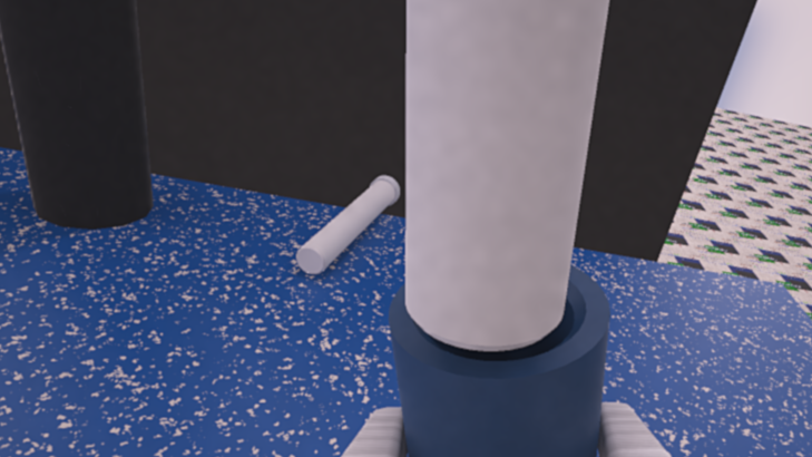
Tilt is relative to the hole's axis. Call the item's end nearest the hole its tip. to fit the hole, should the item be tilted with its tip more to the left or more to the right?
right
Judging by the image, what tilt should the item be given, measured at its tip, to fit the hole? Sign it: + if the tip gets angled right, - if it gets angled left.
6°
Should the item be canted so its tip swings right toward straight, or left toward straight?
Right
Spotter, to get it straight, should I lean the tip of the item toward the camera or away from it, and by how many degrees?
Away from the camera, 4°
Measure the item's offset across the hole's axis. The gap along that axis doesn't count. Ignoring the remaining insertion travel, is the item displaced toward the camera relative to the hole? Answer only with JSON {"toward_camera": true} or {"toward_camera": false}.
{"toward_camera": true}
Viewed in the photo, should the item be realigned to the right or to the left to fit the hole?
Right
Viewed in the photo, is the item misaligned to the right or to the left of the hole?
Left
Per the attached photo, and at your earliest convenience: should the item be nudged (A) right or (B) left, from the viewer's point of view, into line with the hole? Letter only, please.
A
